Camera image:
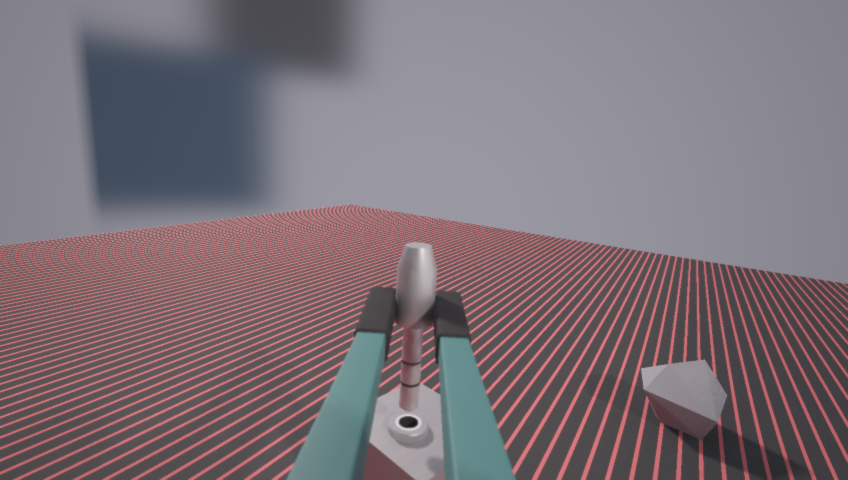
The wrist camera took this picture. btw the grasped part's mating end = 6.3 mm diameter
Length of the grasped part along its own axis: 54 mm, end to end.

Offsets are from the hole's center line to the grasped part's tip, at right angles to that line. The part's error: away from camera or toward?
Toward the camera.
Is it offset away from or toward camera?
Toward
